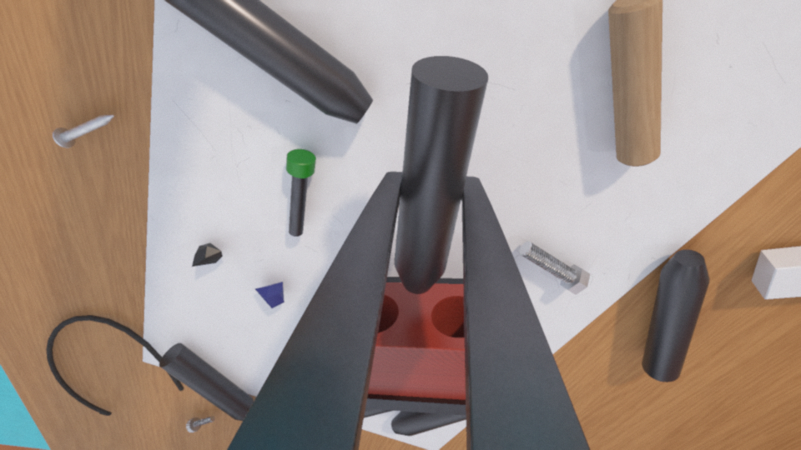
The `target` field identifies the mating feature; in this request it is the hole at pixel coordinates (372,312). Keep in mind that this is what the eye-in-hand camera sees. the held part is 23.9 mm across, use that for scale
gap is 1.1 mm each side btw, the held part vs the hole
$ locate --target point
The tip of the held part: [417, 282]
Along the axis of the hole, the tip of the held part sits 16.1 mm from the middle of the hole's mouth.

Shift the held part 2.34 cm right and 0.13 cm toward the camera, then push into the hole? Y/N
No. That move goes the wrong way. Tilt the held part's back end 8° left and 7° away from the camera, pivoting on its tip. Shift the held part 2.34 cm left and 0.13 cm toward the camera. Then guide it straight in.
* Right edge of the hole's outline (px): [398, 309]
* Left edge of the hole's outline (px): [346, 316]
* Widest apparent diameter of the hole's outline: 52 px
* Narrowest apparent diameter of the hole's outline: 40 px
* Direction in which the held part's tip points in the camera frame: [-0.07, 0.71, 0.70]
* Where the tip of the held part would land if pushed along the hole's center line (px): [418, 304]
